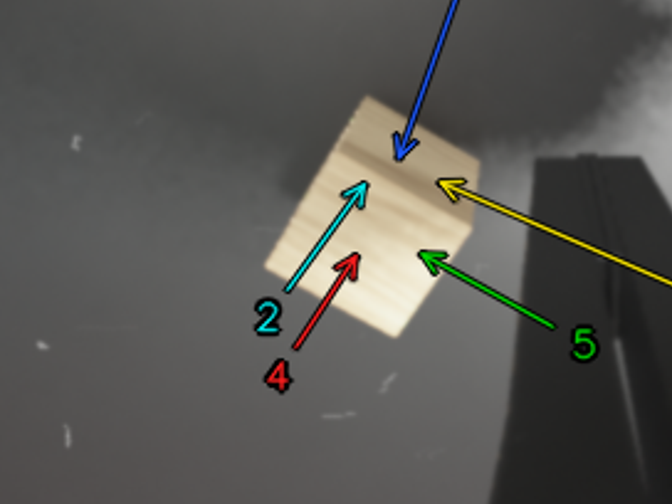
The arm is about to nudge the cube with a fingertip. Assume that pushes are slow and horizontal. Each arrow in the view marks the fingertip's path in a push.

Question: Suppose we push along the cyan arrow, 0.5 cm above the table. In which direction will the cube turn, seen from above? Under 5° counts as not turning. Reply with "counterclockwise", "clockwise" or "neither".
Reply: clockwise

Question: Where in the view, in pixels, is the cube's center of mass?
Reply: [380, 210]

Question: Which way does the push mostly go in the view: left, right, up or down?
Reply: up
